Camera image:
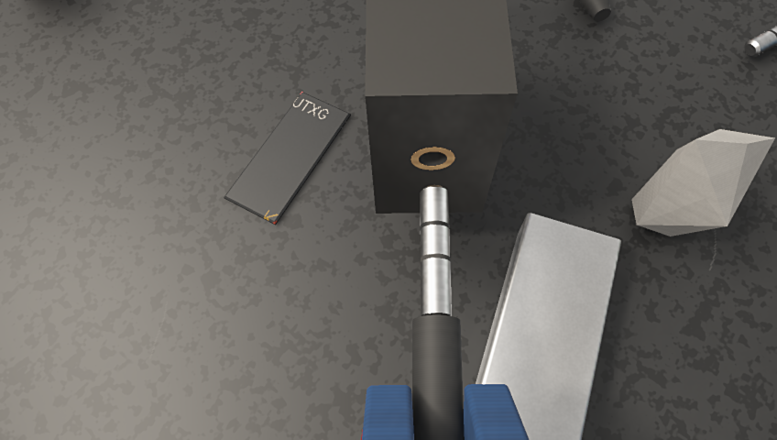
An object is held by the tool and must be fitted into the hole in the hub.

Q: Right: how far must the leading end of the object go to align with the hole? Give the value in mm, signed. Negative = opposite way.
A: 0
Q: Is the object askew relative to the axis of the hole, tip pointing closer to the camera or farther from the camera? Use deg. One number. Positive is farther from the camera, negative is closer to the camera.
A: -1
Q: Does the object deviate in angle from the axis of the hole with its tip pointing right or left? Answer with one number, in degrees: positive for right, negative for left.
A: 1
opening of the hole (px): [432, 158]
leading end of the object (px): [434, 189]
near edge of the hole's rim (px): [432, 151]
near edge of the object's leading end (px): [434, 184]
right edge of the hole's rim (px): [447, 158]
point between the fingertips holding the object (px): [437, 425]
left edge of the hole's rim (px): [418, 159]
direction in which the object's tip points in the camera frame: [0.02, -0.92, 0.40]
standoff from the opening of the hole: 8 mm
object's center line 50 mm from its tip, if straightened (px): [444, 424]
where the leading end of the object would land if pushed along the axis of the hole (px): [432, 158]
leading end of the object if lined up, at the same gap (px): [434, 189]
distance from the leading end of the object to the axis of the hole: 0 mm
